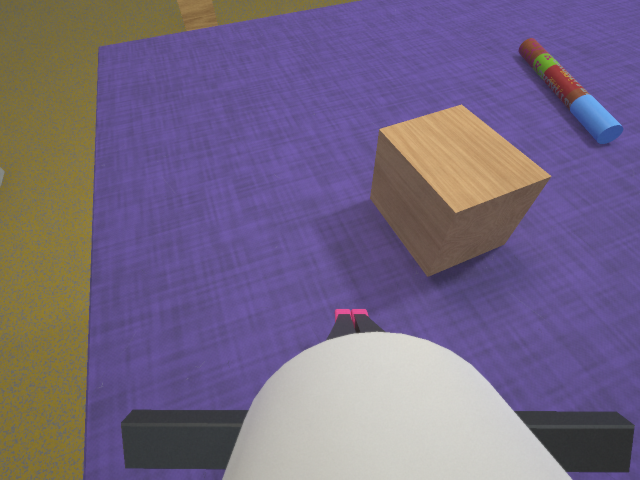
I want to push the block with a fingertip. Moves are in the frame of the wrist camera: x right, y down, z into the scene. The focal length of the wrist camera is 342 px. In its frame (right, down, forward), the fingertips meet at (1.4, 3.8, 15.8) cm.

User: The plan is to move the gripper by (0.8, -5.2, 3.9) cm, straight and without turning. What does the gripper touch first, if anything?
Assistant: Nothing
